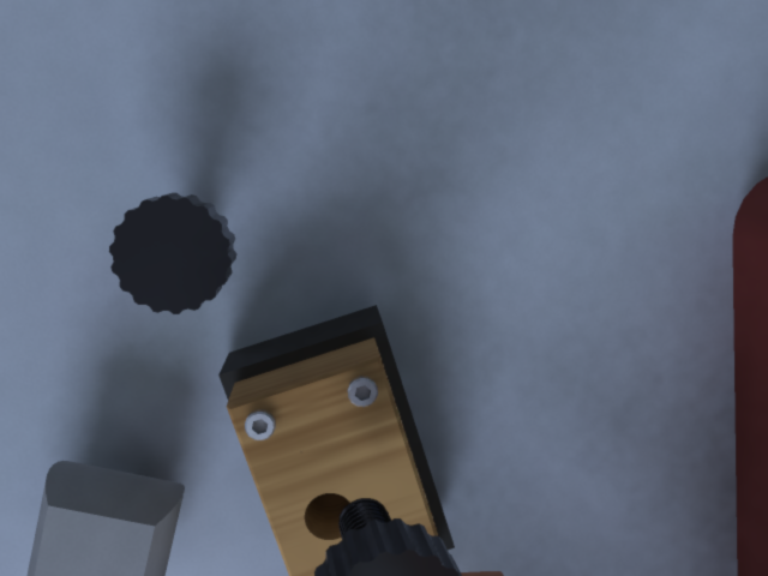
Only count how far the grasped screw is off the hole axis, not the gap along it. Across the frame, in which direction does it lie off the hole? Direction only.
right
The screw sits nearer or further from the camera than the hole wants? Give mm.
Nearer, 5.9 mm.
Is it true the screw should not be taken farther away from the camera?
No
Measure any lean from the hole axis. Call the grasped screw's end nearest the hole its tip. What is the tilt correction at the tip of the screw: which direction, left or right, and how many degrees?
Right, 6°
